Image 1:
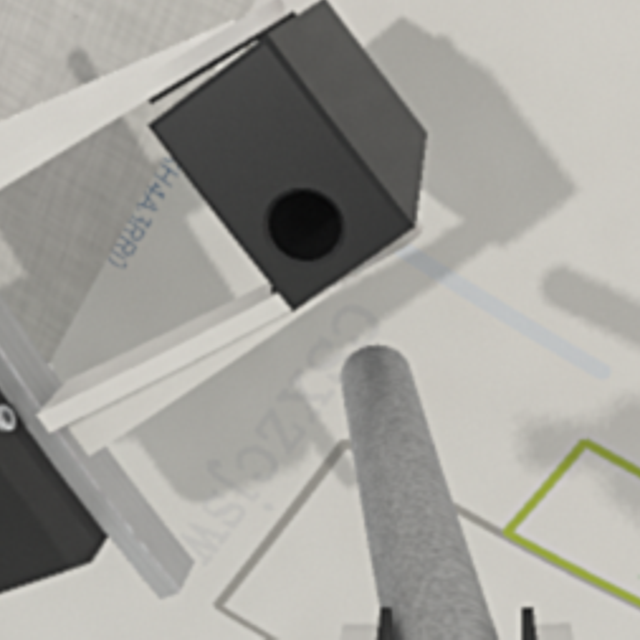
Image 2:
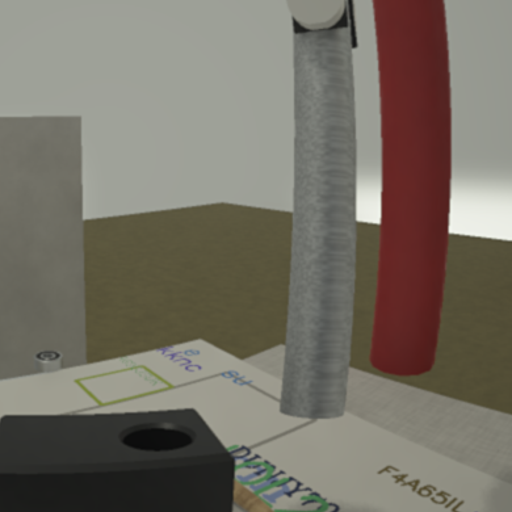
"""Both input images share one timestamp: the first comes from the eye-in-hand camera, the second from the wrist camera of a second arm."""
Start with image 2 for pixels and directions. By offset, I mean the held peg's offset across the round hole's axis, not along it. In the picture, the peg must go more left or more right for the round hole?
More left
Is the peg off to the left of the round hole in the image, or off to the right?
It's off to the right.
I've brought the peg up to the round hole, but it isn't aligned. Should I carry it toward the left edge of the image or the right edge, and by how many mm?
The left edge, 24.1 mm
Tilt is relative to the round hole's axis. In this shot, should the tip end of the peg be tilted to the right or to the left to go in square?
It should be tilted to the right.
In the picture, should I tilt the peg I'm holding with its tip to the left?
No
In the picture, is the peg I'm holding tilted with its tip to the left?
Yes
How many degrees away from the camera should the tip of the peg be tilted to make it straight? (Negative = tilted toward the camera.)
9°
